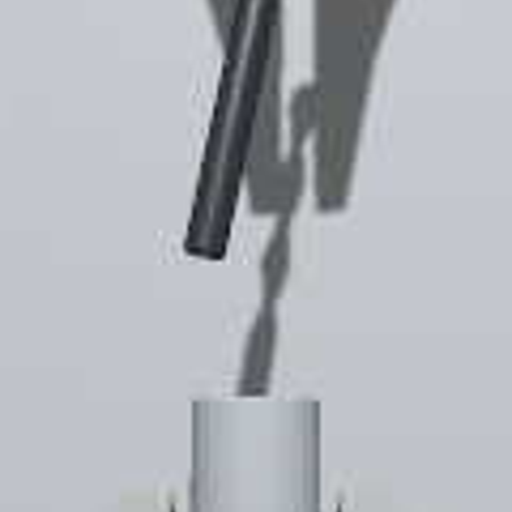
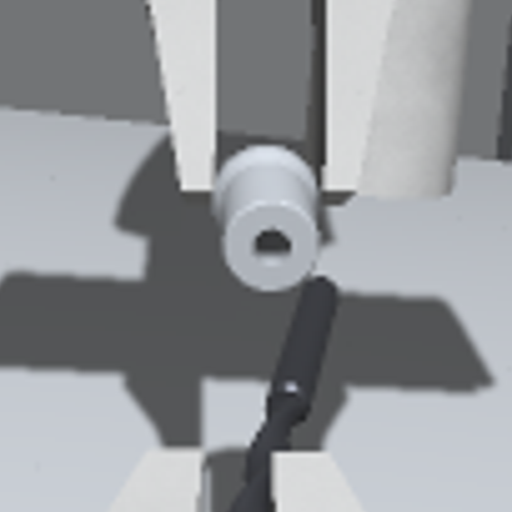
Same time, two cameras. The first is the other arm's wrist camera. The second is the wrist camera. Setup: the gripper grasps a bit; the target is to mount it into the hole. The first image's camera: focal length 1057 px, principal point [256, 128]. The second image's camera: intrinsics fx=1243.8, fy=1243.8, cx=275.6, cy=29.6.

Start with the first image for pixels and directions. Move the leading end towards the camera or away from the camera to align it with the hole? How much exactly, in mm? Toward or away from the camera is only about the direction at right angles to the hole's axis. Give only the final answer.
0.4 mm towards
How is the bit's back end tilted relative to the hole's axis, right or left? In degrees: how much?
11 deg right
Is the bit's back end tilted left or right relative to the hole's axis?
right
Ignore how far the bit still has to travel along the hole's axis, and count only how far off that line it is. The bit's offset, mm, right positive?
-5.7 mm
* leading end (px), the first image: [203, 256]
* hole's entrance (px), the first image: [255, 397]
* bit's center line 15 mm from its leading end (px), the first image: [230, 128]
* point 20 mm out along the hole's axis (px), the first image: [255, 213]
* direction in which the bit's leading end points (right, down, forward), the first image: [-0.20, 0.95, -0.23]
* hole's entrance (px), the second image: [271, 247]
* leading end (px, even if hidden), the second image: [321, 292]
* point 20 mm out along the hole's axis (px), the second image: [278, 305]
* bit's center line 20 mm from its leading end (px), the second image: [301, 360]
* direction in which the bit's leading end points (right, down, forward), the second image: [0.15, -0.18, 0.97]
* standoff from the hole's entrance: 15.2 mm
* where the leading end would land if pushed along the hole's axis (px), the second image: [312, 249]
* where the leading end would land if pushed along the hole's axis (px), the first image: [202, 397]
